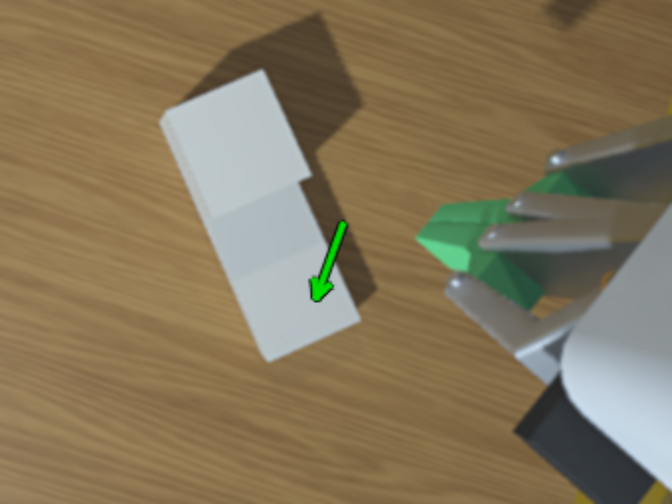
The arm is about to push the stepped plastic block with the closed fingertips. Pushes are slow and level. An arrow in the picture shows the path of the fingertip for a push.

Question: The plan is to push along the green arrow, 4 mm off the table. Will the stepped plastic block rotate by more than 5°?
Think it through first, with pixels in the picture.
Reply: The push goes from (343, 224) to (316, 297).
In the picture, it goes mostly down.
The center of mass is at (246, 188). Projected to the push's height, it's at (242, 189).
The push's line passes right of the center of mass.
Pushing down, right of the center of mass, turns it clockwise.
Answer: Yes
